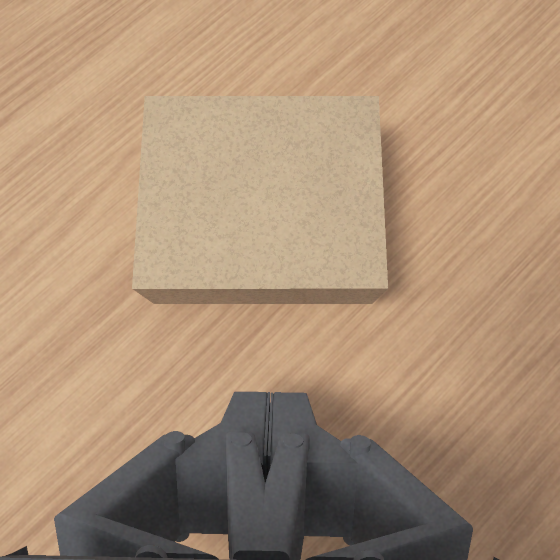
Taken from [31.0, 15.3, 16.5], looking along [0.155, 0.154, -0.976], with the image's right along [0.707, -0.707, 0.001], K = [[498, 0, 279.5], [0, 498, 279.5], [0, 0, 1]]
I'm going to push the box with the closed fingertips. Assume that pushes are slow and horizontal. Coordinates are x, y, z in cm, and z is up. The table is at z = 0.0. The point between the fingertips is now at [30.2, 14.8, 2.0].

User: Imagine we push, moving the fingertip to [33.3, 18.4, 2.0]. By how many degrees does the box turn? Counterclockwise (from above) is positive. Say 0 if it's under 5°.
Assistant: 0

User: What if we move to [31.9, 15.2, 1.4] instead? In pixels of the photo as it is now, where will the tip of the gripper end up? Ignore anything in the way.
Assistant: [302, 371]
